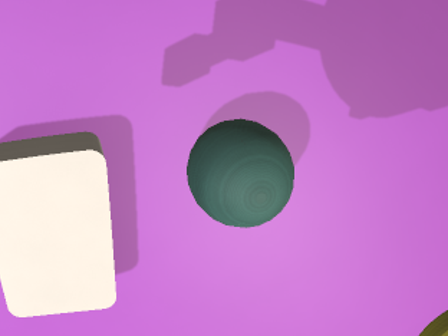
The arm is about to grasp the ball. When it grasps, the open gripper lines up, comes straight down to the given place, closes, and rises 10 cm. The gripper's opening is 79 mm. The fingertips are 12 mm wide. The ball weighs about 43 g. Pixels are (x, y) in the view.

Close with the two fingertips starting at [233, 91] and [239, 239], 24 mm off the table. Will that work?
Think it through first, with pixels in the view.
Way in: clear.
The fingers overlap it by 27 mm from their tips.
Width at the pads: 51 mm
Once gripped, the pads press on it head-on.
Weight: about 43 g
Center of mass: [240, 173], 1 mm horizontally from the middle of where it's gripped
The pads can hold that.
Answer: Yes.
